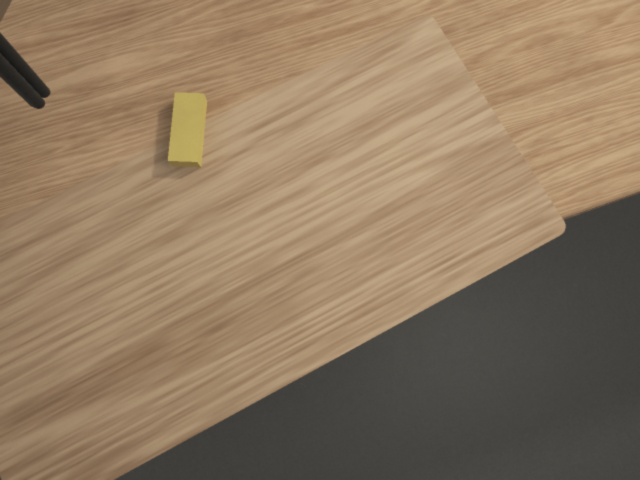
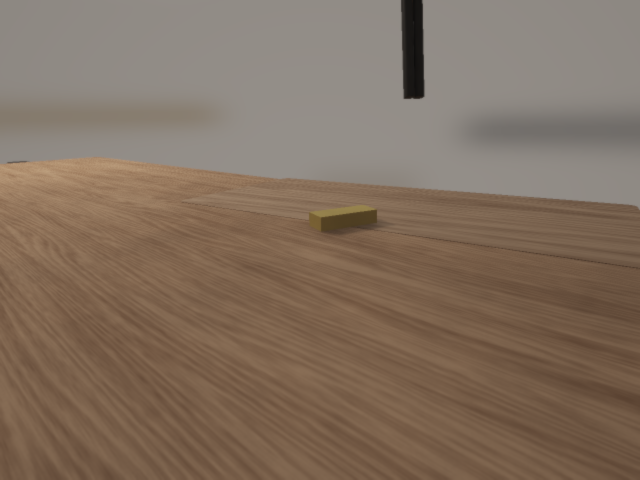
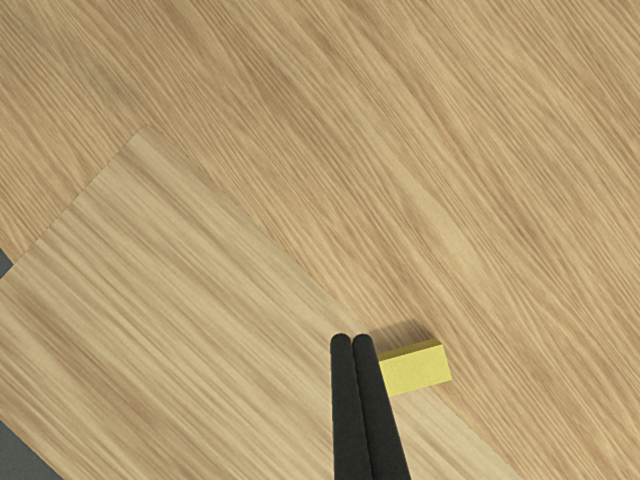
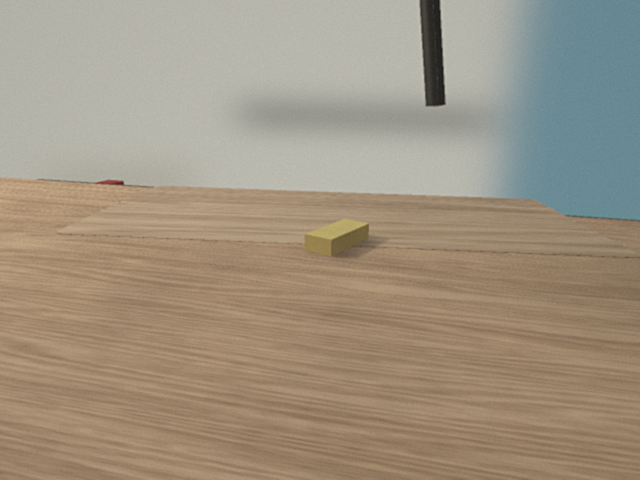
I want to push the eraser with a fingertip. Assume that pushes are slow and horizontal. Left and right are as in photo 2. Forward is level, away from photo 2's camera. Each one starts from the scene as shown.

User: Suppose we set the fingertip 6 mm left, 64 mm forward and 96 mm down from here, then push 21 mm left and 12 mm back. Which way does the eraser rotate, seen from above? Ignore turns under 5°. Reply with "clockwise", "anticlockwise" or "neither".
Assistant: neither

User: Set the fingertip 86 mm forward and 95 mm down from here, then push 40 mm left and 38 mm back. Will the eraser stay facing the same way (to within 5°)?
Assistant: Yes

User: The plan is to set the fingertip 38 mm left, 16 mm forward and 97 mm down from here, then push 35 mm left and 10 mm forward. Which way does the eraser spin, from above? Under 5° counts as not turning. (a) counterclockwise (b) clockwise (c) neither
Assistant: b

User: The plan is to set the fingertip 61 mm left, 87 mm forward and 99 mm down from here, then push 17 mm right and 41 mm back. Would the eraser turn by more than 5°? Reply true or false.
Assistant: true

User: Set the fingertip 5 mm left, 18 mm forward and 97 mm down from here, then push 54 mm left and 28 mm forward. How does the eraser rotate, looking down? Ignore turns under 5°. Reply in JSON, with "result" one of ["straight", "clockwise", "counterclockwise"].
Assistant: {"result": "counterclockwise"}

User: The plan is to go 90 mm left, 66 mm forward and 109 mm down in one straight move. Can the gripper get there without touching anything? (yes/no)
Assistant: no

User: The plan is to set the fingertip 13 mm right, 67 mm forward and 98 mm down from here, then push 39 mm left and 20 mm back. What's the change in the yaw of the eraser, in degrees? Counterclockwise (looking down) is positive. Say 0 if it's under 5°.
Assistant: 0

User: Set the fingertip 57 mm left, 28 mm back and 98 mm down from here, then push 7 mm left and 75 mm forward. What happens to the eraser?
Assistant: It slides, and turns clockwise by about 50° (seen from above).

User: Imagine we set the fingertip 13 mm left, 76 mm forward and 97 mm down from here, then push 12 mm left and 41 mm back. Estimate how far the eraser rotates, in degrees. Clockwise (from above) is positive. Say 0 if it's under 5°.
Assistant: 27

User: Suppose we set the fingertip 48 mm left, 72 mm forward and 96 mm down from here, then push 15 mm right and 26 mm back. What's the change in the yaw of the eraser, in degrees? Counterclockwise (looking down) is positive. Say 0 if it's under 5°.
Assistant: -28

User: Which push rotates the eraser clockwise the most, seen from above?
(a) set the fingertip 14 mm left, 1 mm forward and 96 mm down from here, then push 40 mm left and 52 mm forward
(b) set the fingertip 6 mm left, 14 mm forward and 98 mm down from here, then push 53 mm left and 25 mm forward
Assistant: (b)
